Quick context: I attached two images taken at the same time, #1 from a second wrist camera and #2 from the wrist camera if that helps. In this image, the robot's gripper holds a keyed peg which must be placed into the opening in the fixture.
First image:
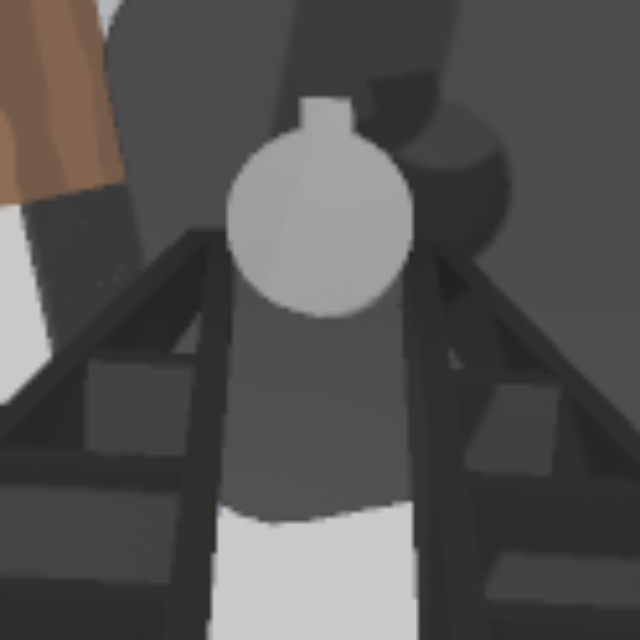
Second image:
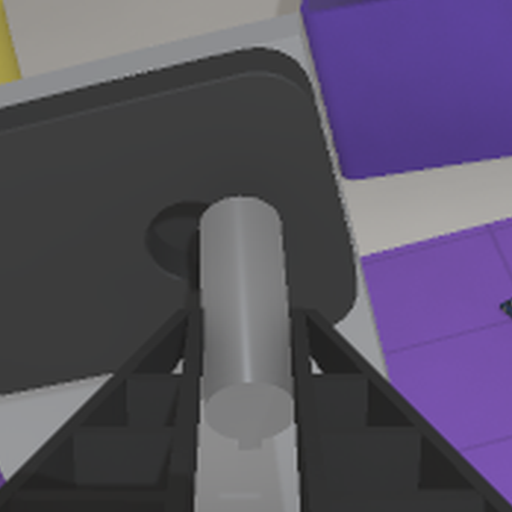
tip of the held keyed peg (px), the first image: (328, 240)
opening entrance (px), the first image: (422, 186)
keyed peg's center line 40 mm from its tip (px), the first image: (320, 220)
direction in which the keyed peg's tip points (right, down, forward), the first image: [0.02, 0.06, 1.00]
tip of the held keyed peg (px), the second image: (240, 226)
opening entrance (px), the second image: (192, 242)
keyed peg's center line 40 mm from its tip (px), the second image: (250, 411)
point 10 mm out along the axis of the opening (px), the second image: (190, 274)
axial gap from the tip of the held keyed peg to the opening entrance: 2.9 mm
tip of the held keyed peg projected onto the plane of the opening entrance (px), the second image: (240, 217)
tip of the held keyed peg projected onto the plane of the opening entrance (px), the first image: (327, 235)
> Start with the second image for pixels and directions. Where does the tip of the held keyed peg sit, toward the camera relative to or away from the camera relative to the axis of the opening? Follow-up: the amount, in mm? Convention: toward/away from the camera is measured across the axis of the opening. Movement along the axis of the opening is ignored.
toward, 5.3 mm
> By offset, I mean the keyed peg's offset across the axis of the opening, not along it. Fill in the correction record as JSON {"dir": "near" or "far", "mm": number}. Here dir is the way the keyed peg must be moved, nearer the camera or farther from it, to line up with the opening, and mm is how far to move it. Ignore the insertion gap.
{"dir": "far", "mm": 5.3}
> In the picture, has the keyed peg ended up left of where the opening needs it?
No
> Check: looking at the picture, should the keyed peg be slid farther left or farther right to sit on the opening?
Farther left
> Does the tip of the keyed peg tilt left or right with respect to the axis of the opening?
left
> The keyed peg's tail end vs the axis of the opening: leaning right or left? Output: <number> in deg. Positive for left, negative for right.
-3
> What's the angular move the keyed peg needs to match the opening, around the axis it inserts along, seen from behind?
14 degrees counterclockwise
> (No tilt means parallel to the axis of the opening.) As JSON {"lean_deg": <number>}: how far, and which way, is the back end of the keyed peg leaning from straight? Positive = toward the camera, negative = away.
{"lean_deg": -11}
